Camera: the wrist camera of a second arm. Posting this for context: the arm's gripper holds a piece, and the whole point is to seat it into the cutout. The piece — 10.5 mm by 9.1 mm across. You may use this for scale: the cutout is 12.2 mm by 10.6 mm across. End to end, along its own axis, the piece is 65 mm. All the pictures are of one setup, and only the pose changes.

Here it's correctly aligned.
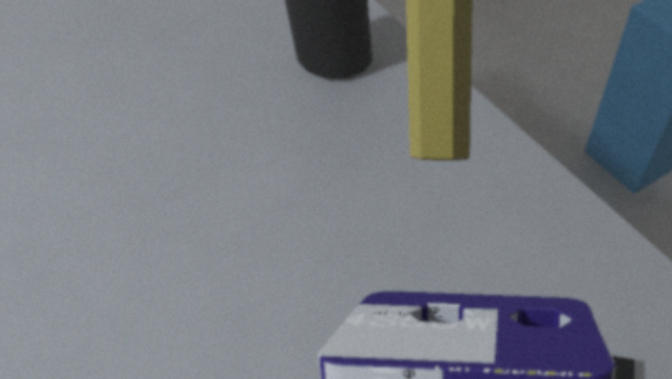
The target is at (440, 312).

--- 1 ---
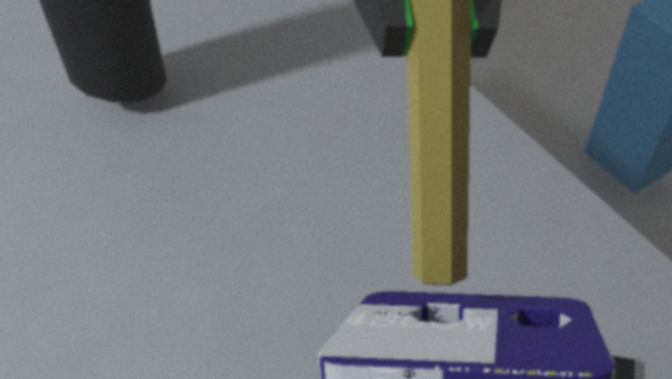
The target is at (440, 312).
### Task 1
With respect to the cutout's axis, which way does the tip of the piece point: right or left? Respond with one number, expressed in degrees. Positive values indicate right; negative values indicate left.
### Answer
0

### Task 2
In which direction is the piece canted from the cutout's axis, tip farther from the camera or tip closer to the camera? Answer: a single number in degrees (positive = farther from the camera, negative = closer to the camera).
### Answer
2

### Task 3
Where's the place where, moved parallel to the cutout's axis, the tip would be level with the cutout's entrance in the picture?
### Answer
(440, 309)

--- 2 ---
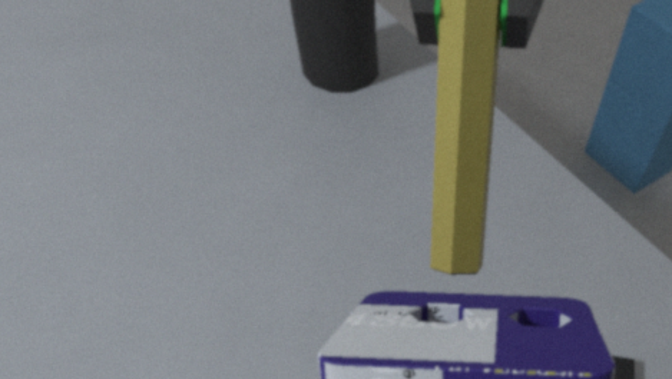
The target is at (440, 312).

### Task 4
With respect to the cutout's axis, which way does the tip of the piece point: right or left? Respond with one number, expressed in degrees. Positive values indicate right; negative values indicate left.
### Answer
-3

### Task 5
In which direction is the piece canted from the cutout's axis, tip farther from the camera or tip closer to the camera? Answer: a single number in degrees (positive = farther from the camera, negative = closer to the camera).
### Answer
0

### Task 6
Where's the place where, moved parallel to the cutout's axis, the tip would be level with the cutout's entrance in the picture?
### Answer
(456, 310)

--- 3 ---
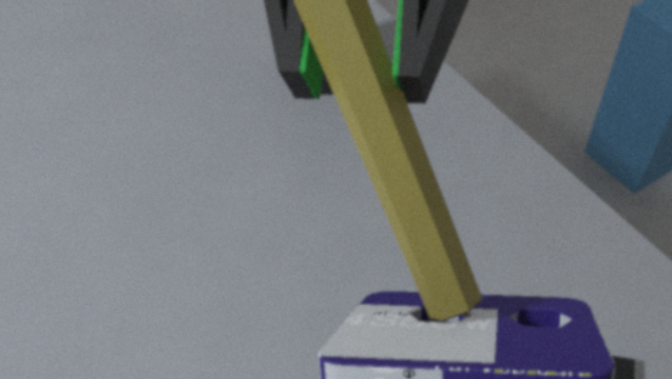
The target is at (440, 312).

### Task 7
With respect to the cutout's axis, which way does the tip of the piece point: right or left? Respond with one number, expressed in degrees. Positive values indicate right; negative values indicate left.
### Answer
22

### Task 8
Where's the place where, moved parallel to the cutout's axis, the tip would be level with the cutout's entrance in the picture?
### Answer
(456, 319)

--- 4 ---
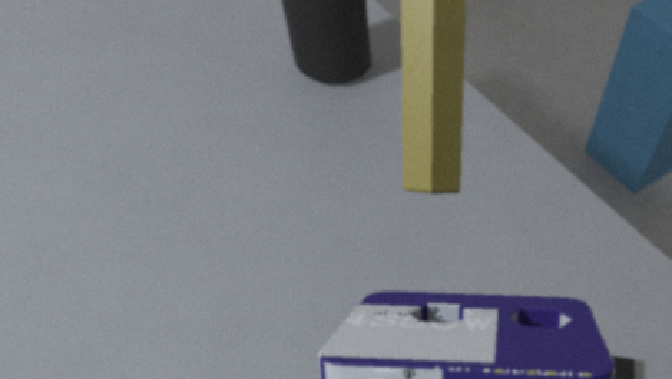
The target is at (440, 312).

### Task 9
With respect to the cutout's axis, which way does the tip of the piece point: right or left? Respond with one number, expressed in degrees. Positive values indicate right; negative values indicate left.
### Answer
-1

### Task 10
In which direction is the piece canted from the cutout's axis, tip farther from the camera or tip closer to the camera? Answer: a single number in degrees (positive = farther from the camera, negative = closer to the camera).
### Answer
-1

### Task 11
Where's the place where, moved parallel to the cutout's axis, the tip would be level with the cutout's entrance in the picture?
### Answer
(433, 327)

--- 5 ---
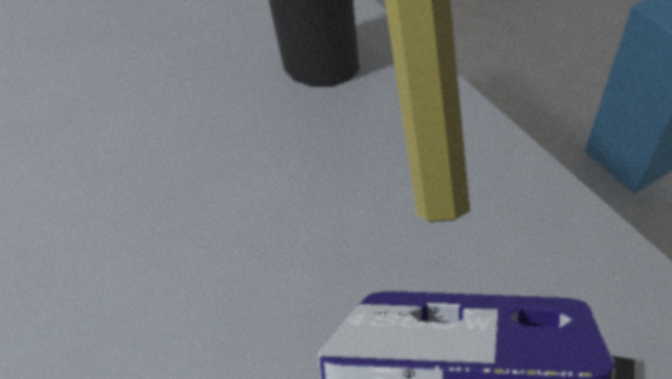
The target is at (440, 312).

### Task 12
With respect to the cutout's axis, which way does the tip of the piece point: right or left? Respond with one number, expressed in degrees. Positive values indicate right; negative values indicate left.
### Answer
7

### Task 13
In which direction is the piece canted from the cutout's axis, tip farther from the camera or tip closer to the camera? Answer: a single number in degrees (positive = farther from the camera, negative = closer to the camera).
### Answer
8

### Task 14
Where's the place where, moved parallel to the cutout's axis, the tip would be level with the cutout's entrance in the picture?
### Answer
(443, 301)

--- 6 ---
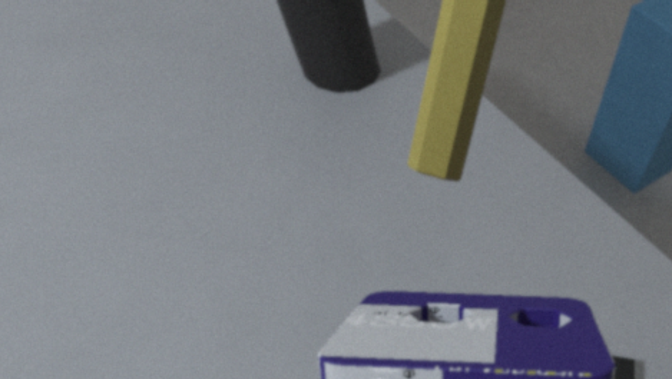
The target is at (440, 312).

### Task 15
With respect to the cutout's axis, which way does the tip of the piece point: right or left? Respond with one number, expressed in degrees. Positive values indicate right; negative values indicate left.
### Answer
-14

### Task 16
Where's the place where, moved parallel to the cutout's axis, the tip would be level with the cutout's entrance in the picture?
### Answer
(434, 299)
